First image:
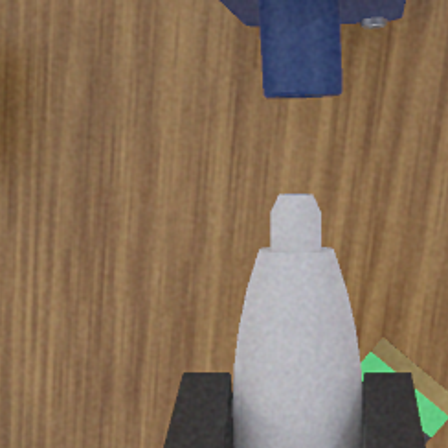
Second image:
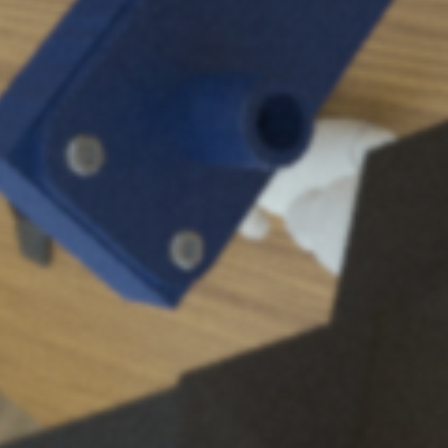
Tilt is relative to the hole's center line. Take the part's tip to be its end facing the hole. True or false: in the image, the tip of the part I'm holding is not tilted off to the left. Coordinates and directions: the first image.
True

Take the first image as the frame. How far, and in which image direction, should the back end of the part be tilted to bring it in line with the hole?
2° to the right

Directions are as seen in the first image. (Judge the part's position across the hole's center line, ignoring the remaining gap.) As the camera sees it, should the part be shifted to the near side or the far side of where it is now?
the far side

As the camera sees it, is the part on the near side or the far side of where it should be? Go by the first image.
the near side

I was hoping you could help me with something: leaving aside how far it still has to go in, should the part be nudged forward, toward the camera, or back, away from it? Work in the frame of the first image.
back

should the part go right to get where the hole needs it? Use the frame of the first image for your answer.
yes
